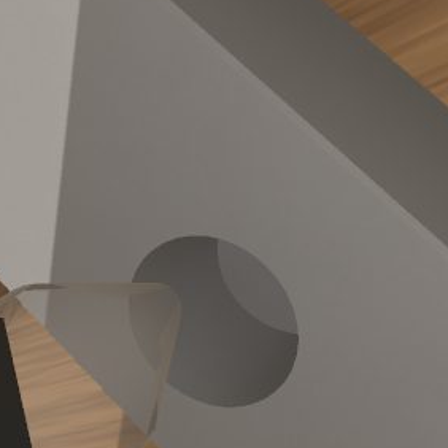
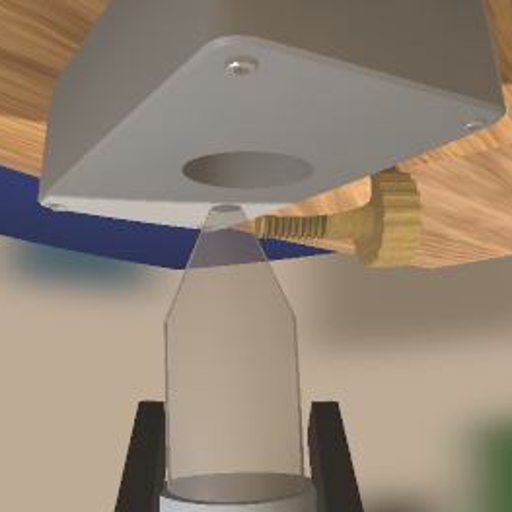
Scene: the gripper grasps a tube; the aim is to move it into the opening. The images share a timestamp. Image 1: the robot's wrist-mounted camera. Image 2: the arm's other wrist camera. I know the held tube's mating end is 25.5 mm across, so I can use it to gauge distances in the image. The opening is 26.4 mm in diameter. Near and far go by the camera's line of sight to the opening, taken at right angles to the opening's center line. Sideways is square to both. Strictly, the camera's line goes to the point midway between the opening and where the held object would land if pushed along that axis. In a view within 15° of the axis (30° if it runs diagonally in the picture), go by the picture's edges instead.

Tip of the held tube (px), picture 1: [160, 304]
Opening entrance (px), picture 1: [207, 323]
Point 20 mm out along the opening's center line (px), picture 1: [131, 382]
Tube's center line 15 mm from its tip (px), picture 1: [101, 350]
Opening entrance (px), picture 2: [248, 172]
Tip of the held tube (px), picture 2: [226, 208]
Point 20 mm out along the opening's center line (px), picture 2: [248, 271]
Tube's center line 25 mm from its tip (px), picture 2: [230, 331]
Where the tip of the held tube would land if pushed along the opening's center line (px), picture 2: [226, 177]
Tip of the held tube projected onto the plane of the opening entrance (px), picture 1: [184, 287]
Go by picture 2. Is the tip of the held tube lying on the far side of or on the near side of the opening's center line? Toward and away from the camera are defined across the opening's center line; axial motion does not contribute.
Far side
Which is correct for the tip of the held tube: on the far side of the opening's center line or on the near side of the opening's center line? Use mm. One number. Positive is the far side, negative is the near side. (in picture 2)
4.4
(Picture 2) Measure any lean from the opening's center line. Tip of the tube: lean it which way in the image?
Right
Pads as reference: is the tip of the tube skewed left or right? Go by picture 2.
Left
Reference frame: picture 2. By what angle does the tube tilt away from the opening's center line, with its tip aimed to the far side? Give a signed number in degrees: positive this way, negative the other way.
1
